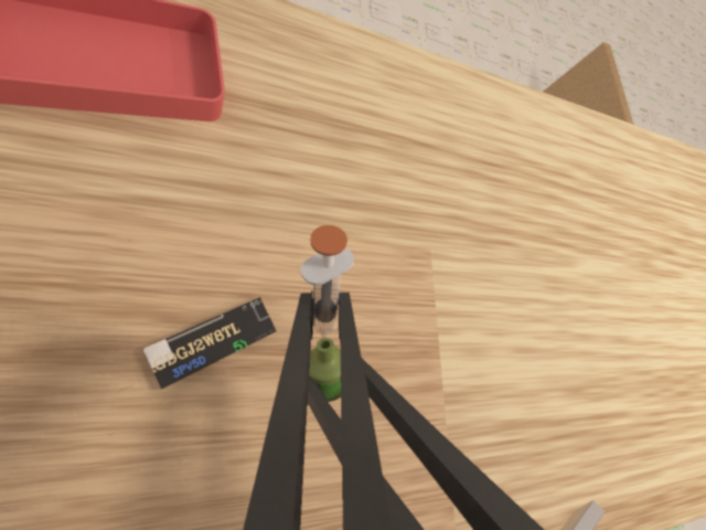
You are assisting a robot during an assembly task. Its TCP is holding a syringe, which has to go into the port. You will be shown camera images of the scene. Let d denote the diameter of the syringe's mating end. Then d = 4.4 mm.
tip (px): (324, 334)
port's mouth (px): (325, 344)
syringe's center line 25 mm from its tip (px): (325, 311)
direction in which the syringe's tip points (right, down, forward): [-0.08, 0.59, 0.80]
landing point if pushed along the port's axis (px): (324, 344)
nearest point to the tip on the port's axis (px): (324, 335)
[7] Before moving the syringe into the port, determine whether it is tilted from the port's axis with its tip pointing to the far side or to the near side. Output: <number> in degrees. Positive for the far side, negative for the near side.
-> 15
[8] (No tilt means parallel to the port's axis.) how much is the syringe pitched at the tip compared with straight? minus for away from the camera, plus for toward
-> -15°
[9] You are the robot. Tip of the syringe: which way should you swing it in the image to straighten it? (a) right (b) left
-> a
